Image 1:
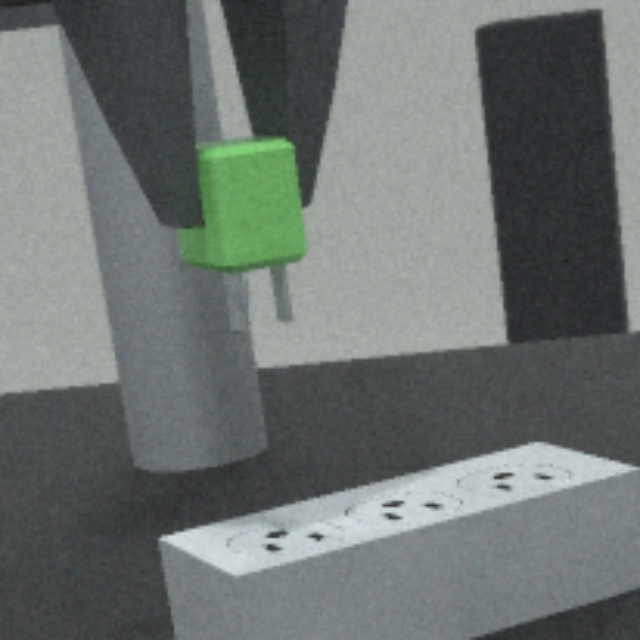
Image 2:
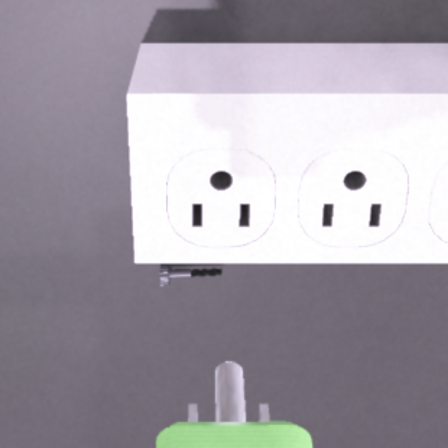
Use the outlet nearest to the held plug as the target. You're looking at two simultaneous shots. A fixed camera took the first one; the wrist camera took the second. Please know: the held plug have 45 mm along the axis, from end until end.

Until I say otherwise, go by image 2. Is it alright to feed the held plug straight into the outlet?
Yes. It's lined up and straight, so guide it straight in.
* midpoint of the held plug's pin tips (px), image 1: [254, 325]
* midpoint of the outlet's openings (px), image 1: [286, 538]
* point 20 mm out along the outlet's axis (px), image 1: [275, 464]
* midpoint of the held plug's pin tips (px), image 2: [228, 394]
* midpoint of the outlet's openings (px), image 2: [221, 199]
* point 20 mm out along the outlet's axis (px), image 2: [223, 252]
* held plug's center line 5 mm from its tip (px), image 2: [229, 421]
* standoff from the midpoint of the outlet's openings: 56 mm
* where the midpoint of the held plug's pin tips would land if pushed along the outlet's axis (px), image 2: [221, 199]
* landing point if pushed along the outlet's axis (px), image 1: [286, 538]
